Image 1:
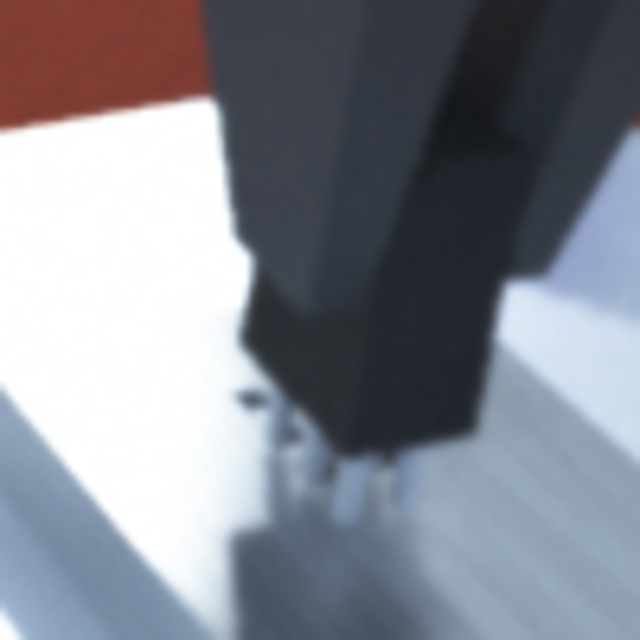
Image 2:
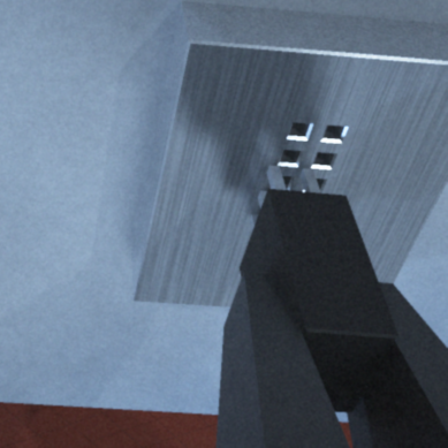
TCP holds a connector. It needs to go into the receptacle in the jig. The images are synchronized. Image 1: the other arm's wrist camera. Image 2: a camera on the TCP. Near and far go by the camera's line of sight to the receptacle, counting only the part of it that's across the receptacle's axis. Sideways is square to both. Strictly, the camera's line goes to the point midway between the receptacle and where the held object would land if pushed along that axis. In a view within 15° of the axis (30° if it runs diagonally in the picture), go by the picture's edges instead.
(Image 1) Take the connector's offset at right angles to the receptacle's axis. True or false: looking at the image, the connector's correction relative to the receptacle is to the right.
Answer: False
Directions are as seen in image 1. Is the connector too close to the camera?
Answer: Yes.
